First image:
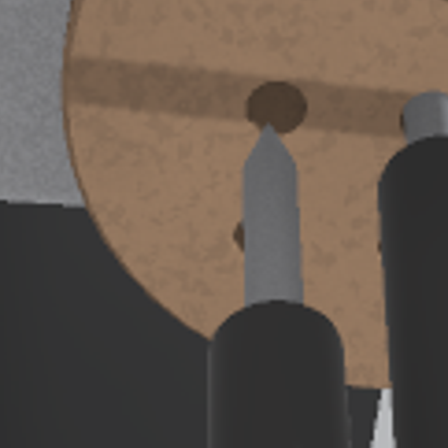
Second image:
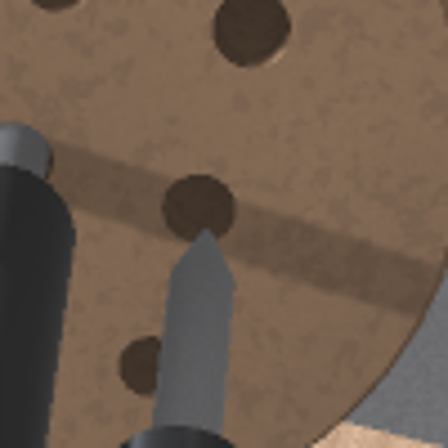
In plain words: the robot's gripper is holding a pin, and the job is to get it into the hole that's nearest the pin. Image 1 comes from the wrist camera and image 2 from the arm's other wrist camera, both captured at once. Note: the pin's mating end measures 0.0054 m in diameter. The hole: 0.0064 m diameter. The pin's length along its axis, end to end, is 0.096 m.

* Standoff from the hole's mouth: 4 mm
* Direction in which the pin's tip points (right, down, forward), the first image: [0.04, -0.73, 0.68]
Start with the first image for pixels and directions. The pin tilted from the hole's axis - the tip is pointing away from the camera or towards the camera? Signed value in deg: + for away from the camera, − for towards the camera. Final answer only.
+1
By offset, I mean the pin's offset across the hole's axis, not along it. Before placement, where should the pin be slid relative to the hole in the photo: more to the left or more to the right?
It should be slid more to the right.
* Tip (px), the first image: [268, 128]
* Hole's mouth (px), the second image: [199, 209]
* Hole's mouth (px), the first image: [276, 108]
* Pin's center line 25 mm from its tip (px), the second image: [189, 399]
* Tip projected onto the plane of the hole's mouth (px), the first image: [268, 108]
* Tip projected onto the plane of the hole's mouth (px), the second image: [208, 211]
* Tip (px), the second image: [206, 233]
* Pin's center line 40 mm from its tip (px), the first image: [276, 374]
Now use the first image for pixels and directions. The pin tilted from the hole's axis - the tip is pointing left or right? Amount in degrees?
Left, 1 degree
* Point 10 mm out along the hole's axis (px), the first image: [276, 162]
